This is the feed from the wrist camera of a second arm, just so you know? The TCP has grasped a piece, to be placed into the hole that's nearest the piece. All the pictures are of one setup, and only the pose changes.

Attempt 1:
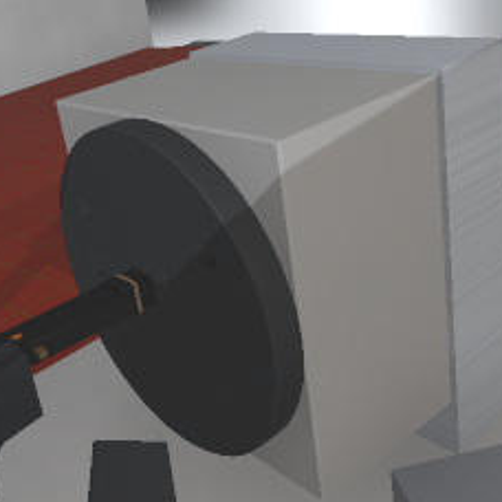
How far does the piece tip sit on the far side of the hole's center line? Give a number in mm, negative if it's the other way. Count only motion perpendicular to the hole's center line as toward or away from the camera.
0
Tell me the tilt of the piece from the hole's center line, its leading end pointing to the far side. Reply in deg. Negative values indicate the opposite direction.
0
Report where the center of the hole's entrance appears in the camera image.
(204, 255)
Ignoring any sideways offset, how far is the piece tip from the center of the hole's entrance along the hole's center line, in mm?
22 mm

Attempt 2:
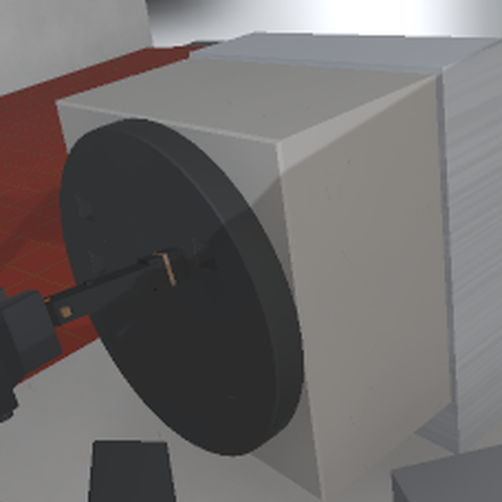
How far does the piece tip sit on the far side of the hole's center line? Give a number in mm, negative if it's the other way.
-3
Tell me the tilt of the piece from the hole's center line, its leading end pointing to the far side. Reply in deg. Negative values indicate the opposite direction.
-9
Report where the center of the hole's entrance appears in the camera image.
(204, 255)
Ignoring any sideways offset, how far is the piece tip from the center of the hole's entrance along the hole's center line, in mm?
10 mm

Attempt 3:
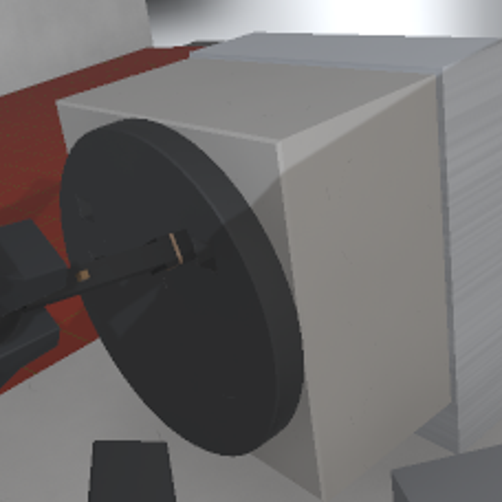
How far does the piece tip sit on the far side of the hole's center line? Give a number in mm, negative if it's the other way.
-2
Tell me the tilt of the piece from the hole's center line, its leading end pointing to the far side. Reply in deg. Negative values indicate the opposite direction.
4
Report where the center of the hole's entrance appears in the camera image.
(204, 255)
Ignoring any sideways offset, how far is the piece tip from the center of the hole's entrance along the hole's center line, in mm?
6 mm

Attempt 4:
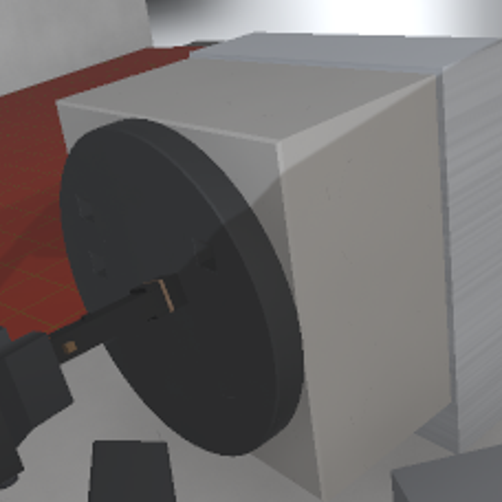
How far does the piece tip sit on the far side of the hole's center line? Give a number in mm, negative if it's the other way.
-8
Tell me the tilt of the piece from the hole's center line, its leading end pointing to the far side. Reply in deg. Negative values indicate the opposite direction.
1
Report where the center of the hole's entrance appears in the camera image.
(204, 255)
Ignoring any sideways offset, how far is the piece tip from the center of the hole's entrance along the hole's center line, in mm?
18 mm
